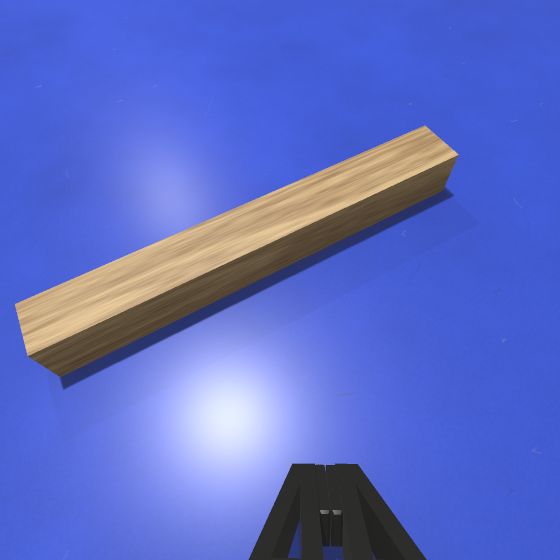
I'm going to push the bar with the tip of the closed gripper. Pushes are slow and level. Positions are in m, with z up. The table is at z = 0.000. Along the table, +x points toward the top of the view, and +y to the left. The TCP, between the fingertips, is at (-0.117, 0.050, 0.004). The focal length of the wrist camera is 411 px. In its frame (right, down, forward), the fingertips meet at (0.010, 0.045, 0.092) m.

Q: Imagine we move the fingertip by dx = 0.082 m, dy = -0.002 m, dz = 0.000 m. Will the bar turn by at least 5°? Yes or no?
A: Yes
